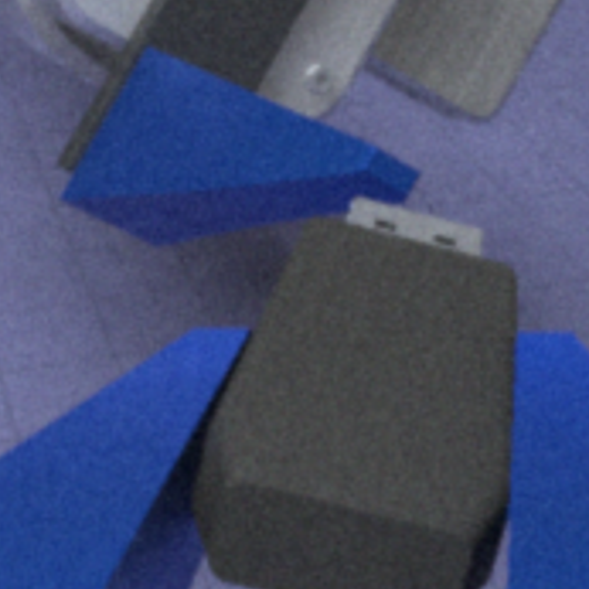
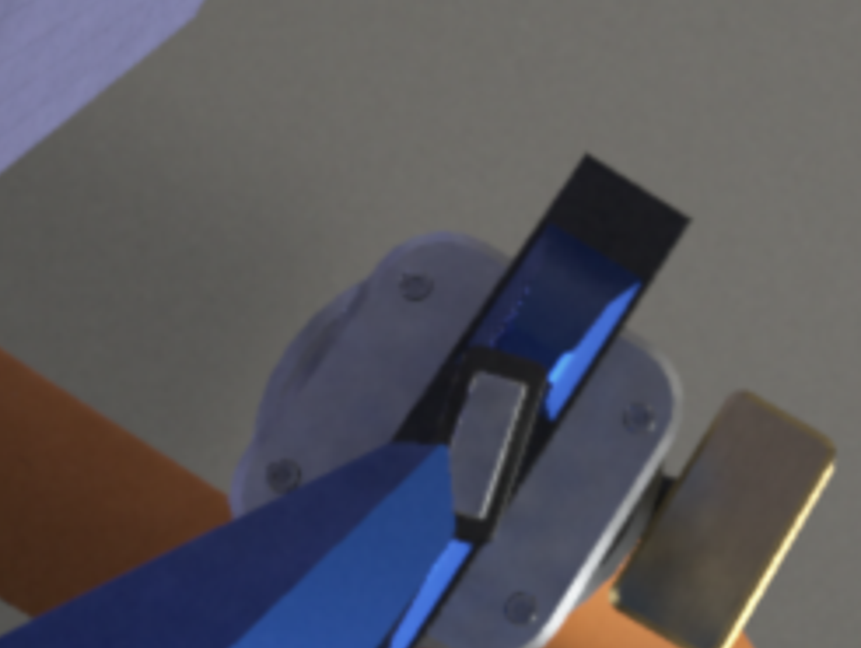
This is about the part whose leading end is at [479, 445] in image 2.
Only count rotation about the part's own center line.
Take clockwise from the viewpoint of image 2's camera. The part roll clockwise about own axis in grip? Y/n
no
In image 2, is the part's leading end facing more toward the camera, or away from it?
toward
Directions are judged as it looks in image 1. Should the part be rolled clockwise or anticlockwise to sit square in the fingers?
anticlockwise
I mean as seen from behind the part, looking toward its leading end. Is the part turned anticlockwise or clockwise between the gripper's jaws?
clockwise
